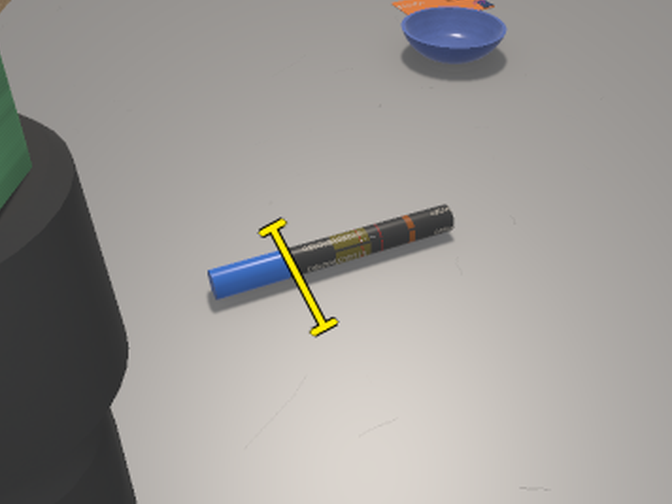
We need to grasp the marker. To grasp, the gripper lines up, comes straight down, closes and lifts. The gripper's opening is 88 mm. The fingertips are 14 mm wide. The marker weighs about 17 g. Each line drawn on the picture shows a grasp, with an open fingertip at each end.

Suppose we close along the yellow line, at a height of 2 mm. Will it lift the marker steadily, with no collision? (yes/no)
yes
